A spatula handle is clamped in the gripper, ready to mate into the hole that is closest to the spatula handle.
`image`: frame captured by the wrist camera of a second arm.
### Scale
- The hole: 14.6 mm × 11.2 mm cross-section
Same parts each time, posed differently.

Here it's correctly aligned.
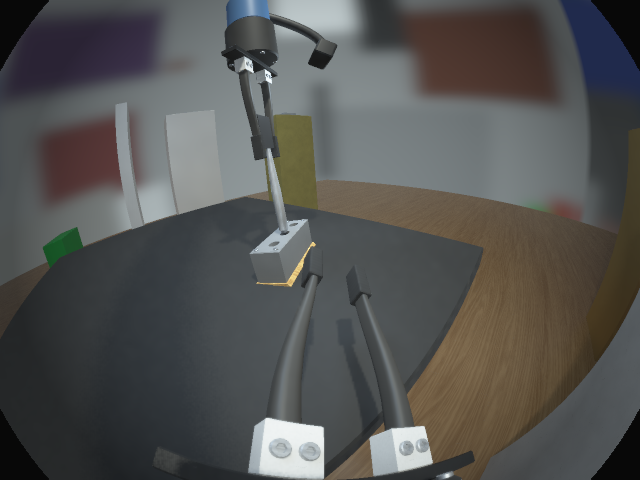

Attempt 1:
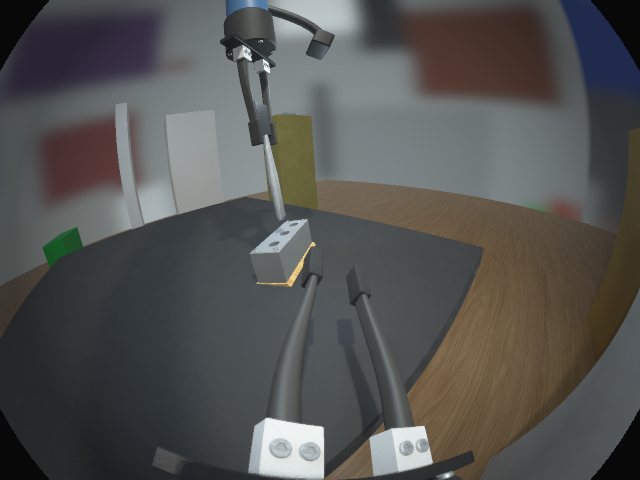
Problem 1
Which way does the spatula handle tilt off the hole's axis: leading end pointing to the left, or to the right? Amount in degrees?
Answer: 0°
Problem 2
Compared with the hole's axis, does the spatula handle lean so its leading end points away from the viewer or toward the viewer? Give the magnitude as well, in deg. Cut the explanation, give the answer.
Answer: 0°
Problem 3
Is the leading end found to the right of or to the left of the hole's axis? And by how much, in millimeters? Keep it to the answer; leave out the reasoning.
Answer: Left, 0.2 mm
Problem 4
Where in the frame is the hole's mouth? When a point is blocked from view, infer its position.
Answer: [284, 233]

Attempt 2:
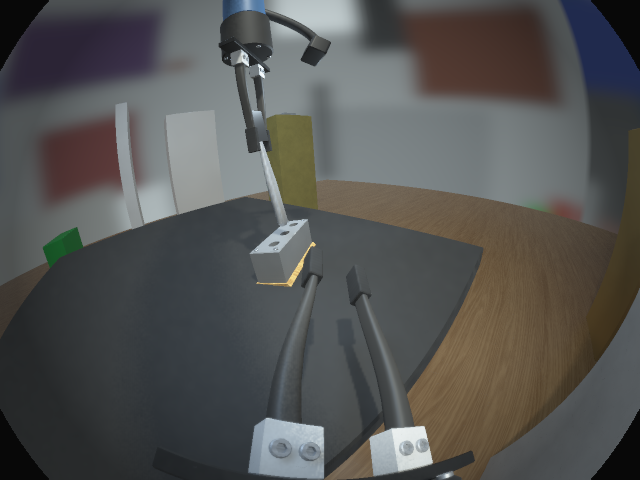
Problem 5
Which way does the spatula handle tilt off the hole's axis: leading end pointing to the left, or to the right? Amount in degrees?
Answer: Right, 5°
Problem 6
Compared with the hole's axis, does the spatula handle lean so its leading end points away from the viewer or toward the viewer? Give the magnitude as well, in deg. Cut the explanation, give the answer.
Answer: Toward, 2°
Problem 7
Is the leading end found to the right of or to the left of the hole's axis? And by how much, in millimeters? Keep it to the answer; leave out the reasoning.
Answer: Right, 1.0 mm
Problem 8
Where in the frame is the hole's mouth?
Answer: [284, 233]

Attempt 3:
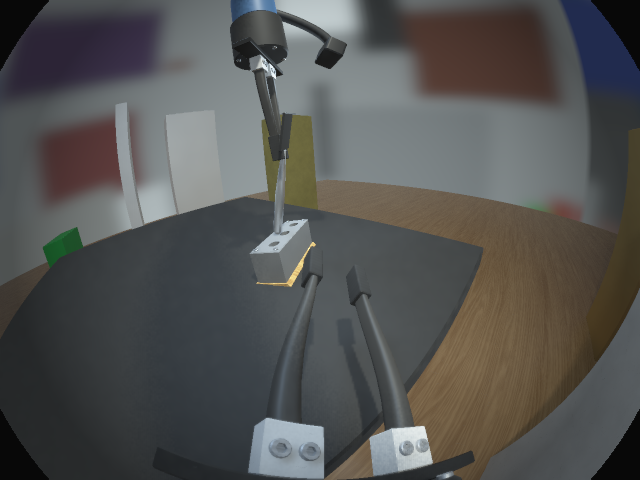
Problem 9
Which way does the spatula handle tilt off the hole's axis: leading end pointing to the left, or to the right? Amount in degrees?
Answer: Left, 14°
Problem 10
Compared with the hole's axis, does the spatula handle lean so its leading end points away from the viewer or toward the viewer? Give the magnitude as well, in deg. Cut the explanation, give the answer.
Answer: Away, 14°
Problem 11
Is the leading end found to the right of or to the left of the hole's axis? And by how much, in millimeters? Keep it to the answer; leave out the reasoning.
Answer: Left, 8.5 mm
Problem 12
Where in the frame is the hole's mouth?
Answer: [284, 233]

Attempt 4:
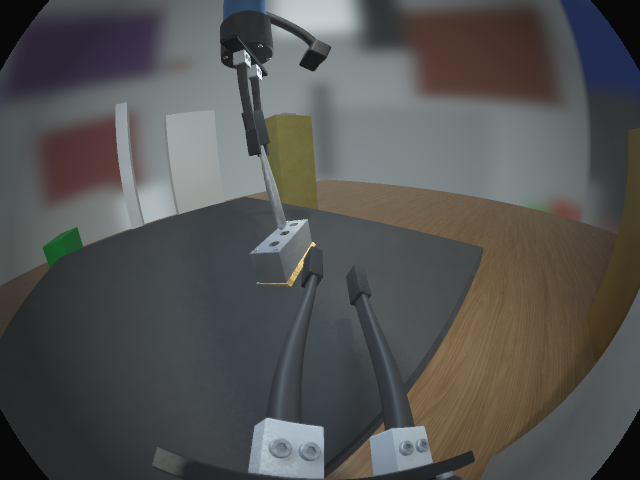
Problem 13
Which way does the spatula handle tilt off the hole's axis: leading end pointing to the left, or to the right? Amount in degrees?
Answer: Right, 4°
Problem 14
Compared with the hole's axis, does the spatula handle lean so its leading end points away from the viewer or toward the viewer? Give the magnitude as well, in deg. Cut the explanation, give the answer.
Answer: Away, 7°
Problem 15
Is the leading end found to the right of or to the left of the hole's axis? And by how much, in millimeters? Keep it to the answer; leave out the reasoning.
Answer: Left, 1.4 mm
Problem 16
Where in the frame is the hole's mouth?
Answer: [284, 233]

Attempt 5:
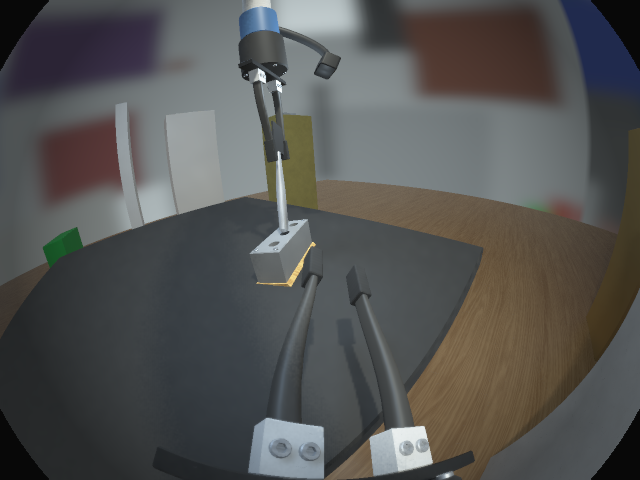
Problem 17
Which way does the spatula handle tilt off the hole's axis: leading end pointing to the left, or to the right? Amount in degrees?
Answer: Left, 7°
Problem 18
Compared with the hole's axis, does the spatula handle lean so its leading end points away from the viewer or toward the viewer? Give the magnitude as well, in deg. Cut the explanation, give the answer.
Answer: Toward, 16°
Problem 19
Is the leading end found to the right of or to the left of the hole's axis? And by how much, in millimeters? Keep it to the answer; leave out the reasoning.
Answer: Left, 0.3 mm
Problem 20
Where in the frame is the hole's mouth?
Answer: [284, 233]

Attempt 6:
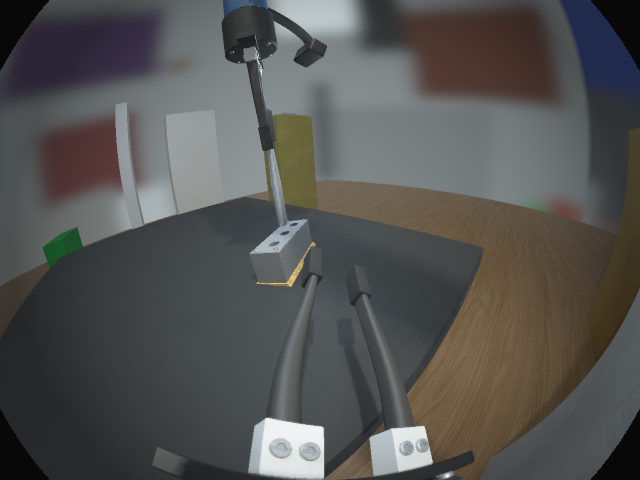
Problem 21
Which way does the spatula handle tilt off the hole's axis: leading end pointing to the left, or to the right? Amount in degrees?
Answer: Left, 2°
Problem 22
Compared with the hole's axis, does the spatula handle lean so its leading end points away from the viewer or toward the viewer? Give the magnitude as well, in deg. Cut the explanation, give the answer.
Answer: Toward, 3°
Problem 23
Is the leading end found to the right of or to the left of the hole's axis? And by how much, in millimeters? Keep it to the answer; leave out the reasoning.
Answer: Right, 0.4 mm
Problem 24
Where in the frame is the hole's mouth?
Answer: [284, 233]

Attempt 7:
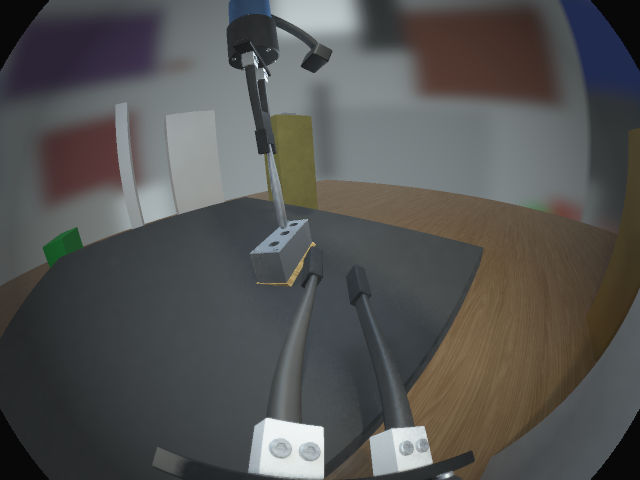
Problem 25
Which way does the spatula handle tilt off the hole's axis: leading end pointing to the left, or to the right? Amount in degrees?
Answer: 0°
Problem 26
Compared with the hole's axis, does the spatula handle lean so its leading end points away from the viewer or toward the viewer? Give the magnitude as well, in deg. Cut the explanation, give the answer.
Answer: 0°
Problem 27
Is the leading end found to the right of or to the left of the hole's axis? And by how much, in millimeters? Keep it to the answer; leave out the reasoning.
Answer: Right, 0.3 mm
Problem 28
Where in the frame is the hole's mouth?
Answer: [284, 233]
